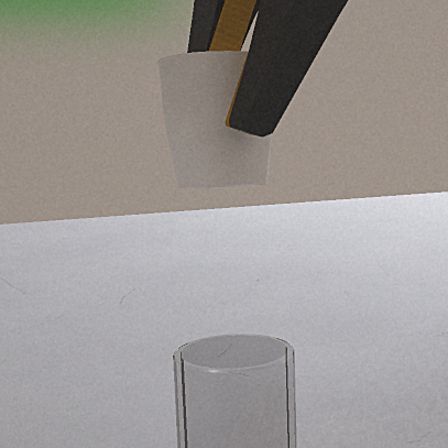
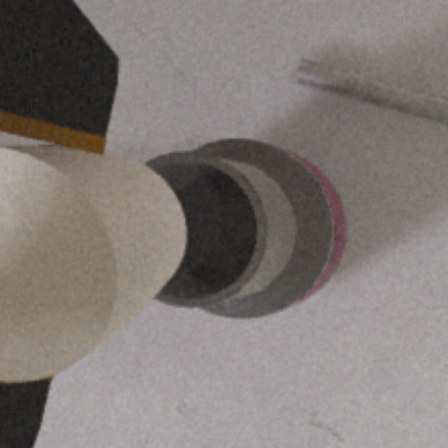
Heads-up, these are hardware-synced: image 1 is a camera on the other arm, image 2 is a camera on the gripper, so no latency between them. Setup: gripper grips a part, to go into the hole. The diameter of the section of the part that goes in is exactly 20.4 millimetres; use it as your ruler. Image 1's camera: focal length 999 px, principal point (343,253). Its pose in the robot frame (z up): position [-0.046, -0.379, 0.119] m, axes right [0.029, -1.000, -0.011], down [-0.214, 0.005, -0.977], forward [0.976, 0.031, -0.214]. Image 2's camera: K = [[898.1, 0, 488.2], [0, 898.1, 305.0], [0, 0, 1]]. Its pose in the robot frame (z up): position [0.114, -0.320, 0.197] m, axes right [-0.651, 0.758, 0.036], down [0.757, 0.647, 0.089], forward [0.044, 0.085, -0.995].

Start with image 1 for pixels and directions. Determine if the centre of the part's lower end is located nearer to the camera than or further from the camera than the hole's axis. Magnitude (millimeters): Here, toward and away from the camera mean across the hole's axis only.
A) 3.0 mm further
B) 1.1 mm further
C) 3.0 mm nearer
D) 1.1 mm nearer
D
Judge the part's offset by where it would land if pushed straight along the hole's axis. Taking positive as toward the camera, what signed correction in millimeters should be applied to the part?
-1.1 mm
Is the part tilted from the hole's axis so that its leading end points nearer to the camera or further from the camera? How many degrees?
9.3 deg nearer
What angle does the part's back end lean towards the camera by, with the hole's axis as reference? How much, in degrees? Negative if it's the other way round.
-9.3
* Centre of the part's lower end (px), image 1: (223,186)
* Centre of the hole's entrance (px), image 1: (234,350)
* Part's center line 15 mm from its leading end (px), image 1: (218,106)
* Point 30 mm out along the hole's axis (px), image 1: (228,200)
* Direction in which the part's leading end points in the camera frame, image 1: [0.05, 1.00, 0.06]
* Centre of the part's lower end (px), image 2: (115,228)
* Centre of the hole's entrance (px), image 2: (187,230)
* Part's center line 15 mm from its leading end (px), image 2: (48,250)
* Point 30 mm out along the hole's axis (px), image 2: (112,231)
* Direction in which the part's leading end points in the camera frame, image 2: [0.04, -0.23, 0.97]
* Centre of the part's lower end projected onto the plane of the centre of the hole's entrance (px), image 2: (197,227)
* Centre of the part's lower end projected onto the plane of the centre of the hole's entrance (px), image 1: (229,352)
